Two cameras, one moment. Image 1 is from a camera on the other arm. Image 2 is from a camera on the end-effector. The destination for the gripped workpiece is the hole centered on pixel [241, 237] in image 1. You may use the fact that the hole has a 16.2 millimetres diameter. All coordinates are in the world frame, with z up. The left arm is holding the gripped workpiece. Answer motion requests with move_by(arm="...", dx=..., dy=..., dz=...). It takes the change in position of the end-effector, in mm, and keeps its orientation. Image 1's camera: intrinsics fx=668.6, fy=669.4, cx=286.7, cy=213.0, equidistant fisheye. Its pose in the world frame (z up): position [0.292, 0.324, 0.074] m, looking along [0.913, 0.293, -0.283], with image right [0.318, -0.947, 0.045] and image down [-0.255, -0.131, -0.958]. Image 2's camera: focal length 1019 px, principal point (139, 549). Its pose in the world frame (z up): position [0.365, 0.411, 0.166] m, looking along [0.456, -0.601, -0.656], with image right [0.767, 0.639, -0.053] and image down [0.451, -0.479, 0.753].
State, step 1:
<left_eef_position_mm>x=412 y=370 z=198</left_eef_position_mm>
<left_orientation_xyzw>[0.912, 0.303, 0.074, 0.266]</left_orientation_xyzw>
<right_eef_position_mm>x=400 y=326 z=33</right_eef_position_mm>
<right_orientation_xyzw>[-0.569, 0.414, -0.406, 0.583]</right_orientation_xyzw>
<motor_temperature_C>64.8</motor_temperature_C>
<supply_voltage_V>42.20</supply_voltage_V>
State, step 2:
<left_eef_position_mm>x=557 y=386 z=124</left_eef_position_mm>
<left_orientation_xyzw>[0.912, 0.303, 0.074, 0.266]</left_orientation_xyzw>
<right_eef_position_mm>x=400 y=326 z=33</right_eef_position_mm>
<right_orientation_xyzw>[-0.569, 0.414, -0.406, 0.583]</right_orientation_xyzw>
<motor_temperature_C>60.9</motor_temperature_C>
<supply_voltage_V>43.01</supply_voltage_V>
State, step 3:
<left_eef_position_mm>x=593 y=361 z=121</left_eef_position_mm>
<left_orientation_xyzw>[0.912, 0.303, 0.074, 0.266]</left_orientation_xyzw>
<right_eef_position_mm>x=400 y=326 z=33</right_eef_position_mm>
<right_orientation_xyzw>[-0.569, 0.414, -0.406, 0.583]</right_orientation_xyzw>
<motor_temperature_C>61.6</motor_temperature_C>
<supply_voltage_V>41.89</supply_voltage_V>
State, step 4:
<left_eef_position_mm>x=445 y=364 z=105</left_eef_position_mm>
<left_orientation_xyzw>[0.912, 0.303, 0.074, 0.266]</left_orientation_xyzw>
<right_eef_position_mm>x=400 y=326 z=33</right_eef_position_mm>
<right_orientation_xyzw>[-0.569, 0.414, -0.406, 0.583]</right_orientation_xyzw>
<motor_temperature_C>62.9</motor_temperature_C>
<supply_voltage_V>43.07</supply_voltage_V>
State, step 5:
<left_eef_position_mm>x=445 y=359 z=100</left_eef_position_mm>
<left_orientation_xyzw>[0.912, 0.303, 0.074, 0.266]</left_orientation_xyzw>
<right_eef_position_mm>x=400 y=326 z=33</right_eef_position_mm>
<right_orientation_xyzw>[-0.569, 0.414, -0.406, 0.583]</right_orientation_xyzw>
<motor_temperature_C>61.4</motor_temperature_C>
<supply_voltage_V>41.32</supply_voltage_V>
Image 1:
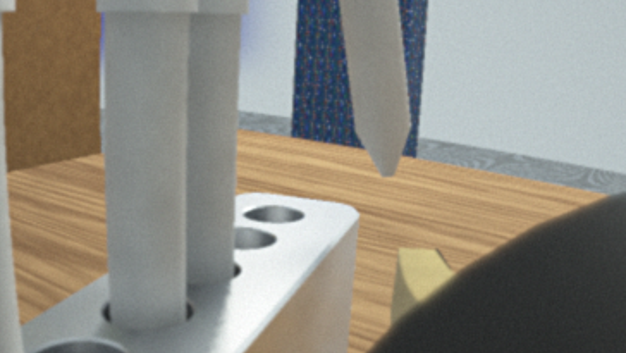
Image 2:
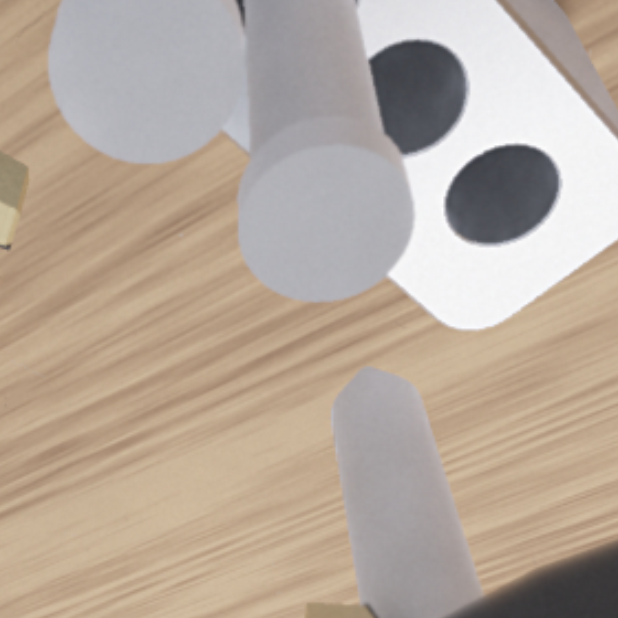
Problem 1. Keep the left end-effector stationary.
move_by(arm="left", dx=0, dy=0, dz=0)
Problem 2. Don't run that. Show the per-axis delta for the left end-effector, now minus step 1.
x=33 y=-11 z=-98
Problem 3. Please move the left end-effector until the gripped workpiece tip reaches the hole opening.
move_by(arm="left", dx=-24, dy=29, dz=-14)
